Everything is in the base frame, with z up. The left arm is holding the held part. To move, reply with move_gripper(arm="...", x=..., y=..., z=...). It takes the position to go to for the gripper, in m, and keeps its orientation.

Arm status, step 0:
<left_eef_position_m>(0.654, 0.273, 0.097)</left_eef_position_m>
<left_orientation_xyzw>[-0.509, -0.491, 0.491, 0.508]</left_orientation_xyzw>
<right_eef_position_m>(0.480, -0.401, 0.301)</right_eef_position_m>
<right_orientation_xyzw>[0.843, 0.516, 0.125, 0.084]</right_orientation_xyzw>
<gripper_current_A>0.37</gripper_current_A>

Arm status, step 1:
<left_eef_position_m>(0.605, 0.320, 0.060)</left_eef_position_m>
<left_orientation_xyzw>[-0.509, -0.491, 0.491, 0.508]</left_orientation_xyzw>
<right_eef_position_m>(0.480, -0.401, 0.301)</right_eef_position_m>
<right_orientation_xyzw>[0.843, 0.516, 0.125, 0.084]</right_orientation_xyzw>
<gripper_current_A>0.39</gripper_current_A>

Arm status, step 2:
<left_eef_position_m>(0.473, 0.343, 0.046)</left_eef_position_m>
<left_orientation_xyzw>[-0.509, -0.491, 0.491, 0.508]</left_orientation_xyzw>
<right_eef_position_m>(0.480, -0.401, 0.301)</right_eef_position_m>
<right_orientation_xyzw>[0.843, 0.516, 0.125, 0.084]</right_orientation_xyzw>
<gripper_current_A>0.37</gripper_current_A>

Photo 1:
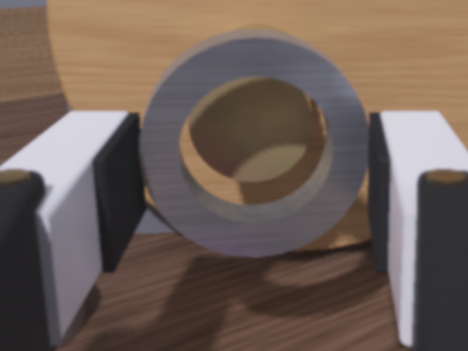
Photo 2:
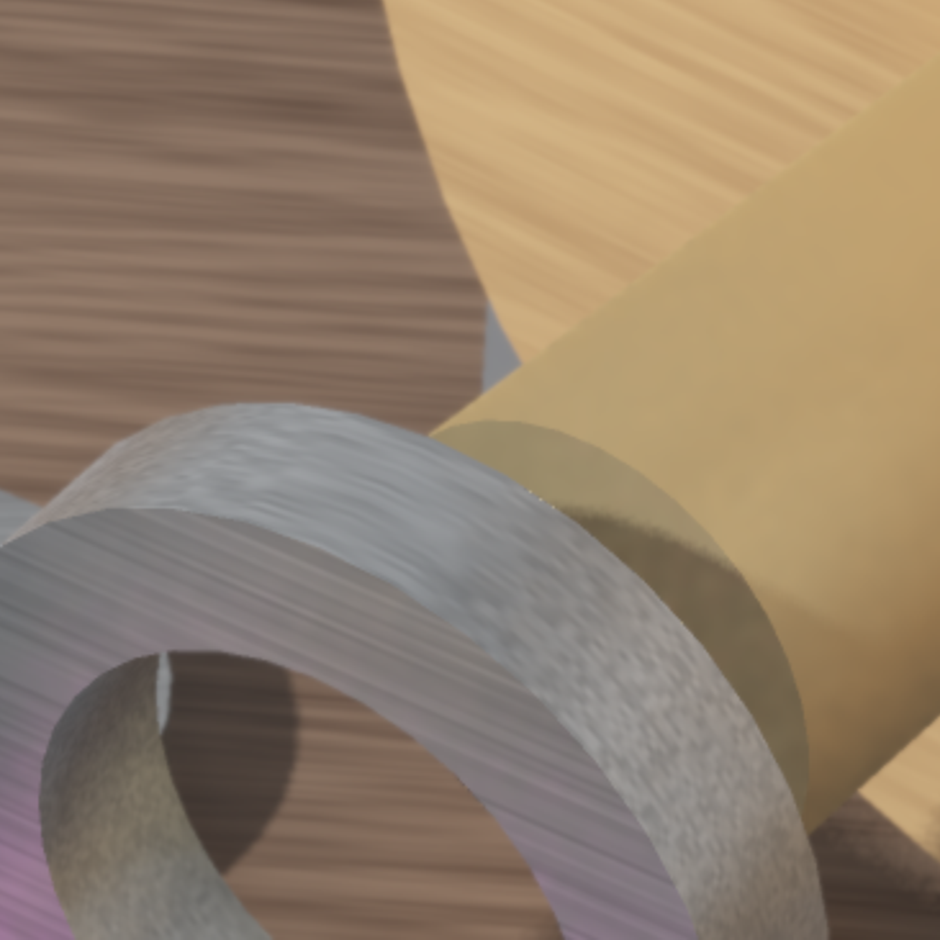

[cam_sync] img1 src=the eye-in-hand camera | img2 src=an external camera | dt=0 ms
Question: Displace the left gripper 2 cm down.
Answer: move_gripper(arm="left", x=0.473, y=0.343, z=0.026)
